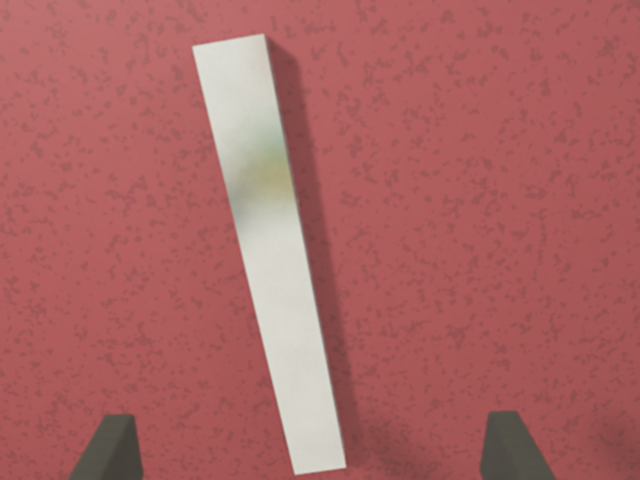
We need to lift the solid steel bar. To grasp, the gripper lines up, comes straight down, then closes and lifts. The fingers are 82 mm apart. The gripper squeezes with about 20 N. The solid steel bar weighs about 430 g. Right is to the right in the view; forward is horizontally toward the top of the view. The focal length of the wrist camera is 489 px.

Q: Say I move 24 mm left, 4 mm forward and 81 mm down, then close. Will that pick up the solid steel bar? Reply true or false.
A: true

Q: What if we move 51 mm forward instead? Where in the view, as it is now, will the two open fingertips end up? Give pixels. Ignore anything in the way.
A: [107, 247] and [511, 245]

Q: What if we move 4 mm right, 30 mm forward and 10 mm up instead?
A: [126, 363] and [537, 360]

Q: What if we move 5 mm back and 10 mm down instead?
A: [154, 430] and [468, 427]
